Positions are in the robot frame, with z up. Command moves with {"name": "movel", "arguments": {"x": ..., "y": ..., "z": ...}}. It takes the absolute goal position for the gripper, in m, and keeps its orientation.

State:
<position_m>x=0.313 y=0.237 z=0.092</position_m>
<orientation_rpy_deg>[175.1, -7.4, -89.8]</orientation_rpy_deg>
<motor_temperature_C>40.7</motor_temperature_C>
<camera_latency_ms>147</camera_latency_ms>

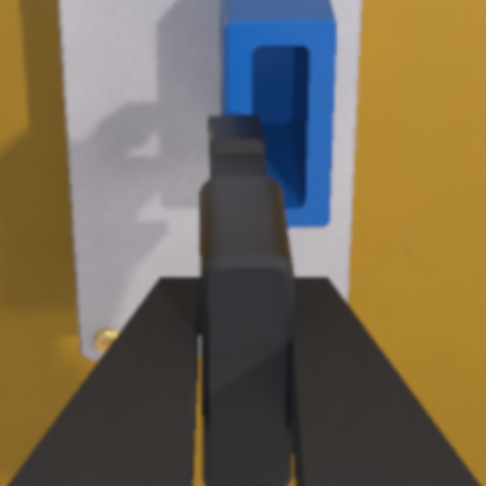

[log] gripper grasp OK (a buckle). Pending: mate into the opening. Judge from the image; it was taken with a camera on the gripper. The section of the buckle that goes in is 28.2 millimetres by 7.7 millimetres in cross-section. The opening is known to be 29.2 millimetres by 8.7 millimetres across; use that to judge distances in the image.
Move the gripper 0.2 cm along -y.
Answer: {"name": "movel", "arguments": {"x": 0.313, "y": 0.235, "z": 0.092}}

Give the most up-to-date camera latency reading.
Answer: 147 ms
